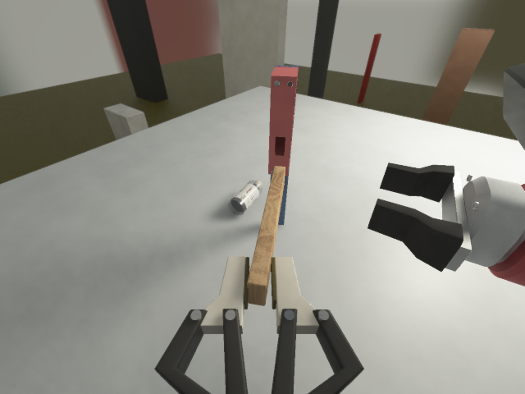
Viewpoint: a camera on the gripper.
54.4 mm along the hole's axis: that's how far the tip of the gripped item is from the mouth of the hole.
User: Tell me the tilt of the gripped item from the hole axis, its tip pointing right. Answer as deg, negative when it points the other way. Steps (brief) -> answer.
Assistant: Tip at (279, 176)
50 mm back along its center line: (271, 217)
If it were straight, that would be at (273, 217)
The difference has a component of 1.9 px left
At about 1.48 px/mm, that's 1.9 / 1.48 = 1.3 mm
Its tail end leans asin(1.3 / 50) = 1° that way, so its tip points right
Final answer: 1
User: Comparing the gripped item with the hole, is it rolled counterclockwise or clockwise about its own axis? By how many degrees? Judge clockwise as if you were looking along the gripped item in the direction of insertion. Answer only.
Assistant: 0 degrees
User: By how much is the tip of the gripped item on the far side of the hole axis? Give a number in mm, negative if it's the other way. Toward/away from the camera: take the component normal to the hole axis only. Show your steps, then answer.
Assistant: Tip at (279, 176), hole at (279, 146)
Gap along the axis ≈ 54.4 mm
Pushed straight in, it lands at (283, 145)
Its miss has a component of 1.4 px closer to the camera
Scale that way ≈ 0.9 px/mm
Offset = 1.4 / 0.9 = 1.6 mm
Final answer: -1.6
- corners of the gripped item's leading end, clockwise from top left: (274, 165), (285, 166), (283, 185), (273, 184)
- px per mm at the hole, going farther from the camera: 0.9
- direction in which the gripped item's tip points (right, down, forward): [0.16, -0.63, 0.76]
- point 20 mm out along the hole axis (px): (278, 156)
